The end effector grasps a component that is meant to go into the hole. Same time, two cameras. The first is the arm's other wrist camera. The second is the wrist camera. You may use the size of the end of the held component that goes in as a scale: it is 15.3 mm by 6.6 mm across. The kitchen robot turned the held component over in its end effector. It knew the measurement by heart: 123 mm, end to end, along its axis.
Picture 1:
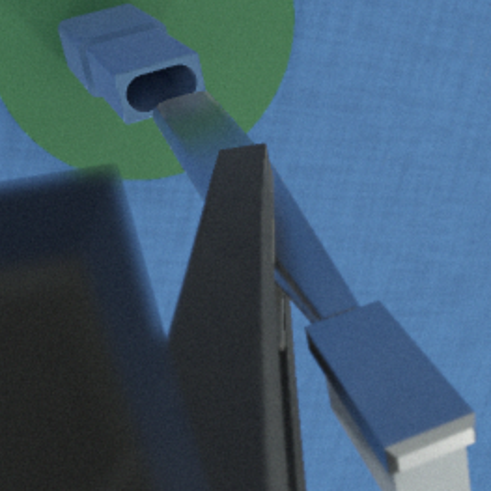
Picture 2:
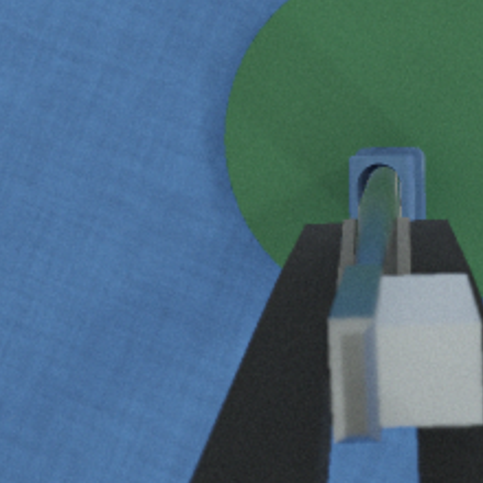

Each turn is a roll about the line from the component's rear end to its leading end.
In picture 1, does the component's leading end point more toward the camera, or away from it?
away

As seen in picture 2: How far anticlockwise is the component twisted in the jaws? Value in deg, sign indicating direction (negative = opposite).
0

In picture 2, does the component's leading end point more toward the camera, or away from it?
away
